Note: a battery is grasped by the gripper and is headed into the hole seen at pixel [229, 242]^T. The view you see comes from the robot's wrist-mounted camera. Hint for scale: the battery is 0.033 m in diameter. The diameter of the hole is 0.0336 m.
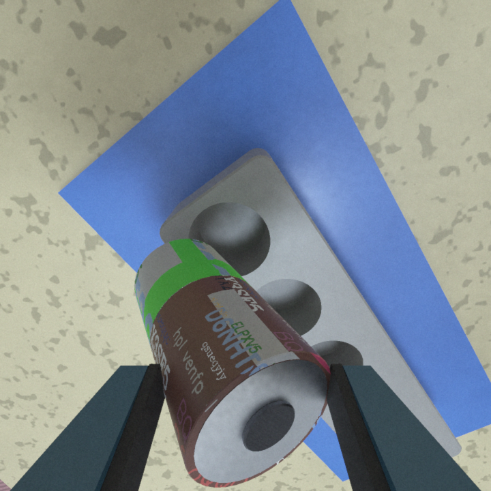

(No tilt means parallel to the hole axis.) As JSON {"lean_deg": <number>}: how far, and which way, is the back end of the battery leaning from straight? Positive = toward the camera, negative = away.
{"lean_deg": 8}

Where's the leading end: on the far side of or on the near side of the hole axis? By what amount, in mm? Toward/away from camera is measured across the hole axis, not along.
Far side, 12.3 mm

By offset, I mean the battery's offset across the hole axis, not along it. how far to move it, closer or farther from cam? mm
closer, 12.3 mm

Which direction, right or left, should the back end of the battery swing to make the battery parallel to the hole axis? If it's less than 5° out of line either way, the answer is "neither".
Left
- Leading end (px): (181, 280)
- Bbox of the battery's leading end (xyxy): [134, 238, 223, 319]
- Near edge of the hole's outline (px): (240, 204)
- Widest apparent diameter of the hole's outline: 82 px
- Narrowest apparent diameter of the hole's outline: 75 px
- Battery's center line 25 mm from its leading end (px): (205, 319)
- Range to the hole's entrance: 12.0 cm
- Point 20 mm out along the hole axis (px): (226, 264)
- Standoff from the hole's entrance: 17.4 mm
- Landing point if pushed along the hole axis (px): (190, 259)
